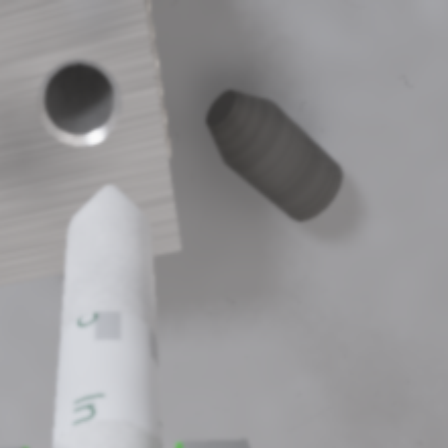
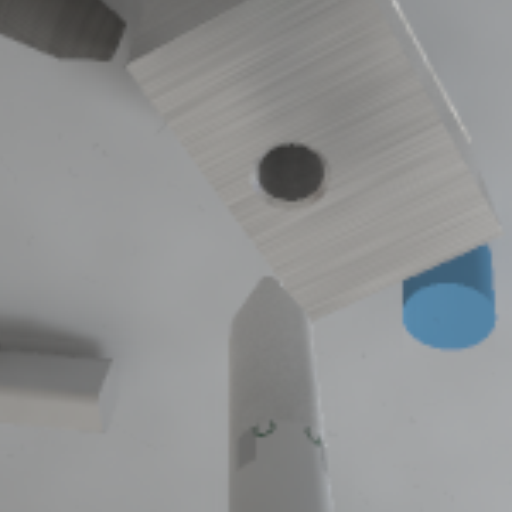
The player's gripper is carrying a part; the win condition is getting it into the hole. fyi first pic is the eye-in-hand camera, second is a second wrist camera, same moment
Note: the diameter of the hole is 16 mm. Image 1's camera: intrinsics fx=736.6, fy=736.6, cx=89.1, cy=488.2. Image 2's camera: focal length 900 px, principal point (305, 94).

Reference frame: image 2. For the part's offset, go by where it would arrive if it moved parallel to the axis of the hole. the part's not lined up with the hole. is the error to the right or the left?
to the left

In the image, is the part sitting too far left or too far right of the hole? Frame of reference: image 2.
Left

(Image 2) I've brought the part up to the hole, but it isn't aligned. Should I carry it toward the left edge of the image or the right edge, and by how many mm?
The right edge, 5.4 mm

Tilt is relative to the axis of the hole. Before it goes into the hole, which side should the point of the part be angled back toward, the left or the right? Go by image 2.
It should be angled back toward the right.

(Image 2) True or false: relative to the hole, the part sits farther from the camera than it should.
True
